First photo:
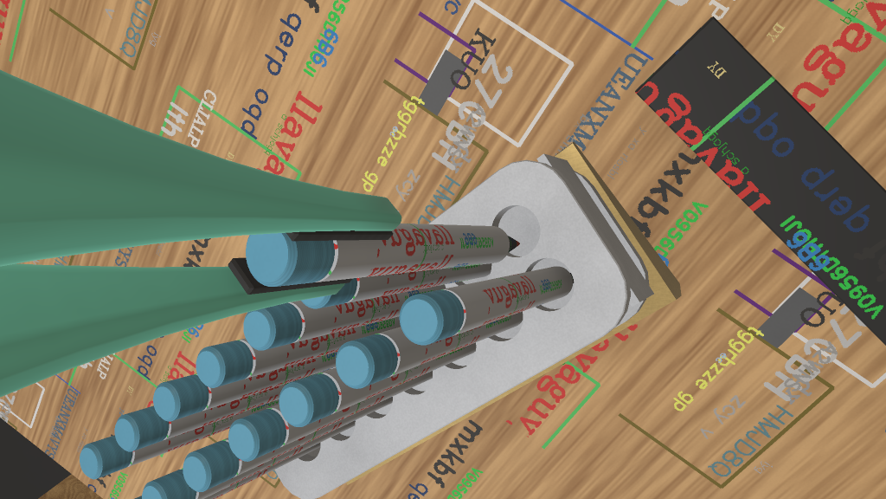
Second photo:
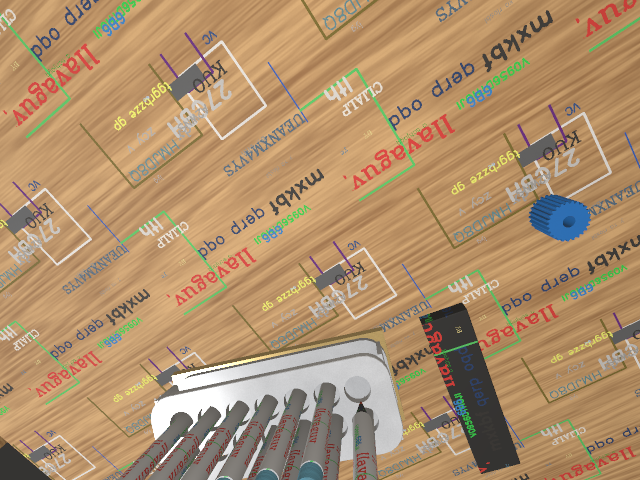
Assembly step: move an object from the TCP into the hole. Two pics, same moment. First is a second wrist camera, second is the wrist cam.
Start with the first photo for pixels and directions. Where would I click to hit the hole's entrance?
(515, 231)
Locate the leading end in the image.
(518, 243)
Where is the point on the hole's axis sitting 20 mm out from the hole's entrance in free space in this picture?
(491, 232)
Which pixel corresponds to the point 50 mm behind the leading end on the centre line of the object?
(451, 246)
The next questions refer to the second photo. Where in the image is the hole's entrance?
(357, 389)
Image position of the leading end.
(360, 402)
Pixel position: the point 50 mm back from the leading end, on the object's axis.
(363, 451)
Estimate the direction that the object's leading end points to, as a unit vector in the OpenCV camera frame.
[0.09, 0.01, 1.00]
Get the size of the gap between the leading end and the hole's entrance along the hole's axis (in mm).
6.8 mm
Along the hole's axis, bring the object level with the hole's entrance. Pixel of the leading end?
(360, 397)
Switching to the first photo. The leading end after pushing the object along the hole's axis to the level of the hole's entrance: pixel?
(525, 243)
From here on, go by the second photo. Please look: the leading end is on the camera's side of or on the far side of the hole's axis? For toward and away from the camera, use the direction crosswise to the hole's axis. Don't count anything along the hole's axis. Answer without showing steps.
Far side
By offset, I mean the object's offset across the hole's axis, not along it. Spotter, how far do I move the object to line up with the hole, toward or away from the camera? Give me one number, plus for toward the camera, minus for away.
+4.9 mm
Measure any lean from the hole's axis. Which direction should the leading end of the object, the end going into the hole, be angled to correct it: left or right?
right
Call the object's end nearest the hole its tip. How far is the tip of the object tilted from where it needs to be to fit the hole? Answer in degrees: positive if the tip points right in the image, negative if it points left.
-1.6°
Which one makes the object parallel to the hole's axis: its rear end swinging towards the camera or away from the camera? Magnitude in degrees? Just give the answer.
Away, 0.6°
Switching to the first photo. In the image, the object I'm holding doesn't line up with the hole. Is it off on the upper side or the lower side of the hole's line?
lower
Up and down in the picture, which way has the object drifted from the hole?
Down
